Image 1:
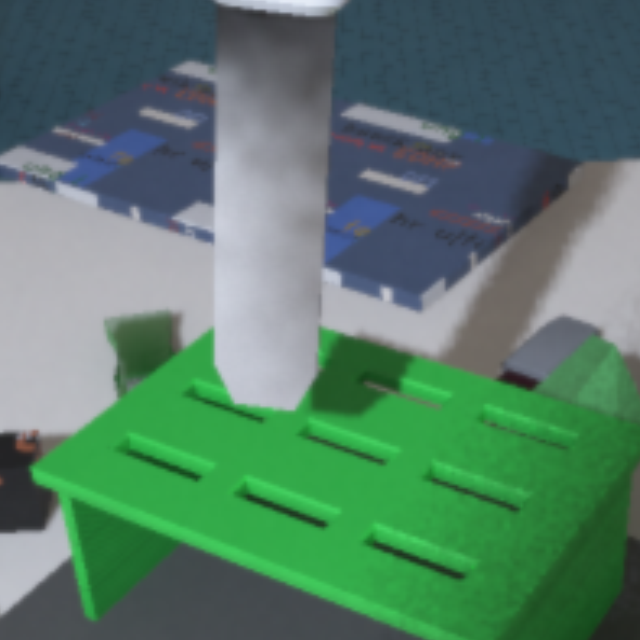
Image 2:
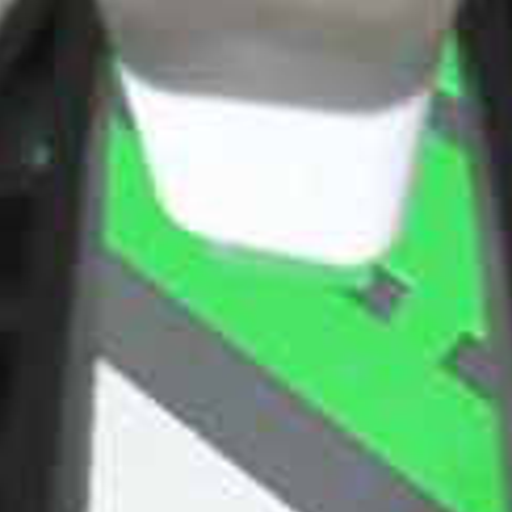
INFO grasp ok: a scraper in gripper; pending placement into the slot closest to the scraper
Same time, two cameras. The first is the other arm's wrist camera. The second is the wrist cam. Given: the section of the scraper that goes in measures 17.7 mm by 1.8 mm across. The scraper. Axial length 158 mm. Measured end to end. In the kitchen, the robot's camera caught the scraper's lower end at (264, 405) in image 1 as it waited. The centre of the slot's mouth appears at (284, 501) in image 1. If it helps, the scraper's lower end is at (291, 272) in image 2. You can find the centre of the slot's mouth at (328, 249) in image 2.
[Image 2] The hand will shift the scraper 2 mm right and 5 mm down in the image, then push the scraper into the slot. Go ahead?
Not yet. That move goes the wrong way. Swing the scraper's tail end 6 deg left and 3 deg down in the image, pivoting on its leading end. Turn it 24 deg clockwise, as seen from its tail end. Shift the scraper 2 mm right and 5 mm up in the image. Then push it straight in.
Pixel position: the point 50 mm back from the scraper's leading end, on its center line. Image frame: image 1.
(273, 135)
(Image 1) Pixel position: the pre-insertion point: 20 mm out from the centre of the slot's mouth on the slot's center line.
(275, 416)
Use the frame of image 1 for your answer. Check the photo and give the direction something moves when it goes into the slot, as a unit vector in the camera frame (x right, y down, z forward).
[0.00, 0.80, 0.60]
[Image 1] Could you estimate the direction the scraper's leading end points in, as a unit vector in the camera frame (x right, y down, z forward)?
[-0.10, 0.83, 0.55]
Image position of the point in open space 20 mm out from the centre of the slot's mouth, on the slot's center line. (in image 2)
(311, 233)
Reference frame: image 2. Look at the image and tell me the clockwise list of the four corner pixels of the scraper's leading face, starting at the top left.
(246, 258), (337, 278), (336, 286), (244, 266)
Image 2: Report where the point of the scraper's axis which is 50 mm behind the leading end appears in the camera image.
(289, 202)
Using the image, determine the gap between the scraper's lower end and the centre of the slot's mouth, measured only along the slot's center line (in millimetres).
26 mm
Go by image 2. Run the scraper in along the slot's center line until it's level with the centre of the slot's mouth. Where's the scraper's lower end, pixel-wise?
(315, 289)
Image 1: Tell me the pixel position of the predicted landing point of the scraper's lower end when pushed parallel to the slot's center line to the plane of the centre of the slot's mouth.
(276, 517)
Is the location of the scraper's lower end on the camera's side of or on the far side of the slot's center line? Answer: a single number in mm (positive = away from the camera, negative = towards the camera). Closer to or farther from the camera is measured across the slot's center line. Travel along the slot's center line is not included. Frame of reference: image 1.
-5
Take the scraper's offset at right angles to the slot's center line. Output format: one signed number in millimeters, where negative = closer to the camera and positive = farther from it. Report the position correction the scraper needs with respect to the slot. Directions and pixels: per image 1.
5
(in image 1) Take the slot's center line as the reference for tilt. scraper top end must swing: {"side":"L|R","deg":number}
{"side":"L","deg":6}
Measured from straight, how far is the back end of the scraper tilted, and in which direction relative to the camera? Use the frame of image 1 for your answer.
2°, away from the camera
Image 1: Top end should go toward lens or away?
toward
